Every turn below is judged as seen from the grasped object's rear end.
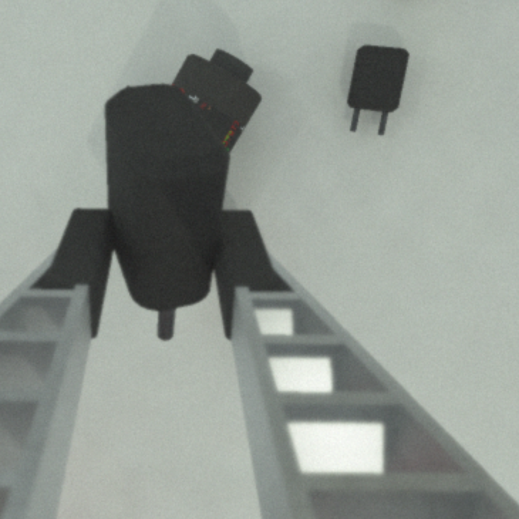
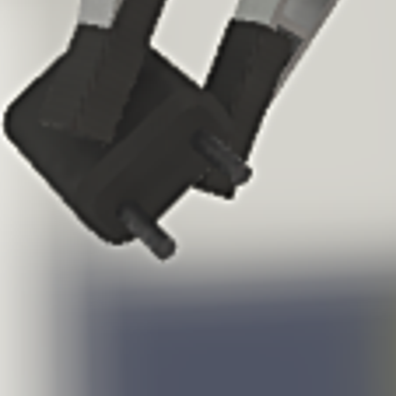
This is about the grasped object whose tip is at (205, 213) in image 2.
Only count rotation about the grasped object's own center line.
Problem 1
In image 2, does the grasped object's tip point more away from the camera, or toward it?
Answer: toward

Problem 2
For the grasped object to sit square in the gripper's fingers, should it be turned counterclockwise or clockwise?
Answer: clockwise

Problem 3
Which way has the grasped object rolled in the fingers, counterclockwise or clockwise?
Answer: counterclockwise
